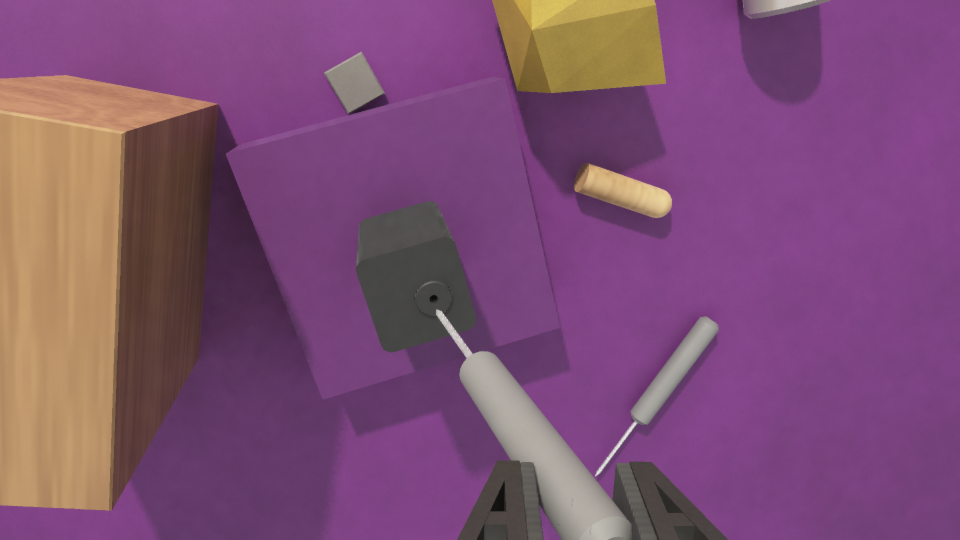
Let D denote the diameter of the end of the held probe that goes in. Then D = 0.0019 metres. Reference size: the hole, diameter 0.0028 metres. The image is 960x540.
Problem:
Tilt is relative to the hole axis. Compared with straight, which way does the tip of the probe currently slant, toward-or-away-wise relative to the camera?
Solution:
Toward the camera

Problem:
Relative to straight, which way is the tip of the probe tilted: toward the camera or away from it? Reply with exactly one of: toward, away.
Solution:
toward

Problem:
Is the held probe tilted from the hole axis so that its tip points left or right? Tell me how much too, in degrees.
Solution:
9 degrees left

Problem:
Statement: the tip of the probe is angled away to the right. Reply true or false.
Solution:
false

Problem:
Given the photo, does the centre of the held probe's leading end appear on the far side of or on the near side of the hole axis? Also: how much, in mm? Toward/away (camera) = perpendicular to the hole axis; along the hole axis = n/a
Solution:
0.0 mm

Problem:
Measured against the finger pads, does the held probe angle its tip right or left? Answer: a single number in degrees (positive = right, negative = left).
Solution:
-20
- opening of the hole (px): (433, 299)
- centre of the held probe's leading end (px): (436, 309)
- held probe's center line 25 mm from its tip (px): (462, 346)
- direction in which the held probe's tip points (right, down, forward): [-0.33, -0.32, 0.89]
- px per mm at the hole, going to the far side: 3.0
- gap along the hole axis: 8.5 mm
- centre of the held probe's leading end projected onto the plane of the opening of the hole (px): (433, 299)
